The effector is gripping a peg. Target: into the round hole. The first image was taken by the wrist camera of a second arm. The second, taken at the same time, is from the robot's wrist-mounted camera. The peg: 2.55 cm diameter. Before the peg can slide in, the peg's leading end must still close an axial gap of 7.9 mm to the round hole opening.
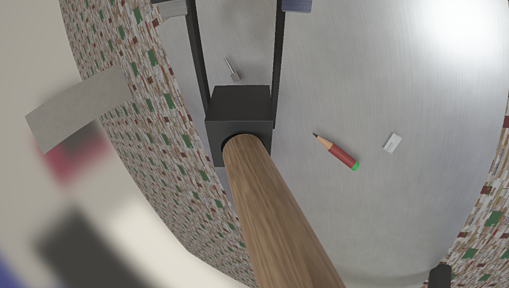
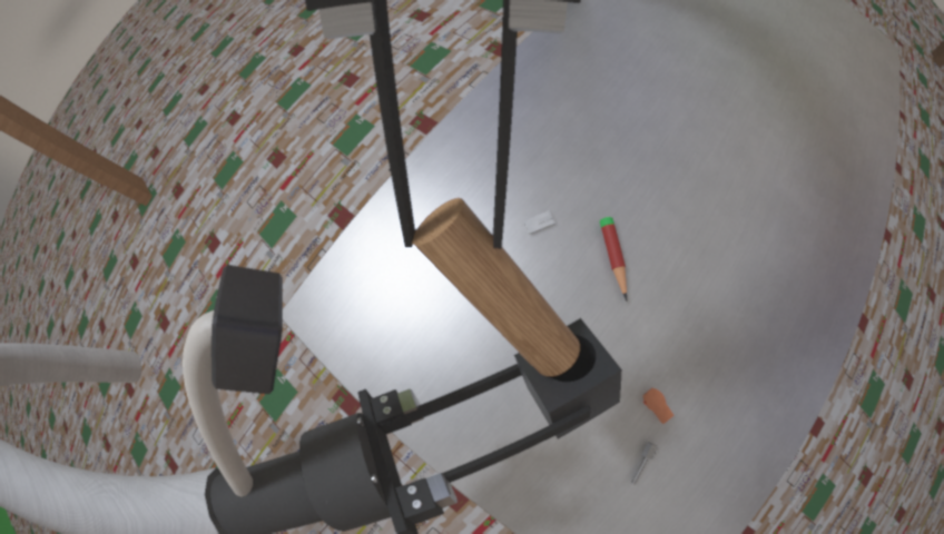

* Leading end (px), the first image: (243, 152)
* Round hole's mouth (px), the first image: (242, 149)
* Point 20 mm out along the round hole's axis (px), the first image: (241, 174)
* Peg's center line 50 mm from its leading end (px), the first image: (268, 212)
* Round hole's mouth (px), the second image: (568, 357)
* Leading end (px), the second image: (556, 354)
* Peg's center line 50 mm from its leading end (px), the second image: (502, 293)
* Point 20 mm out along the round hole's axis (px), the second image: (564, 336)
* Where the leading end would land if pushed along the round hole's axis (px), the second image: (558, 361)
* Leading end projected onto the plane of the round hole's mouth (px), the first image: (243, 143)

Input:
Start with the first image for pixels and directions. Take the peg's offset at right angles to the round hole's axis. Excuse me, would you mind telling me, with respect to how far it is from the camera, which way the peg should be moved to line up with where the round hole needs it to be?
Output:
Farther from the camera

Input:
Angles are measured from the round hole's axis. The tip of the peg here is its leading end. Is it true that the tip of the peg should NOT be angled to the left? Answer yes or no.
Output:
yes

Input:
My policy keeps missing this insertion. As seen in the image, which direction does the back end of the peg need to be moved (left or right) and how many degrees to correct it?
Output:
Left, 13.3 degrees

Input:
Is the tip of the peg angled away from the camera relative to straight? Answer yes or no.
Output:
yes

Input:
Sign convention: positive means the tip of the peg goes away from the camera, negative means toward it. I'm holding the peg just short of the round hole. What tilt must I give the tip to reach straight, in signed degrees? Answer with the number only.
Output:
-17.0

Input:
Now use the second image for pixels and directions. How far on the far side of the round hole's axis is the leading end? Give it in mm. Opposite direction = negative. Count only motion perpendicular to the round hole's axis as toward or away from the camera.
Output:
-1.2

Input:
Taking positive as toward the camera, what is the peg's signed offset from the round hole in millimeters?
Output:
+1.2 mm
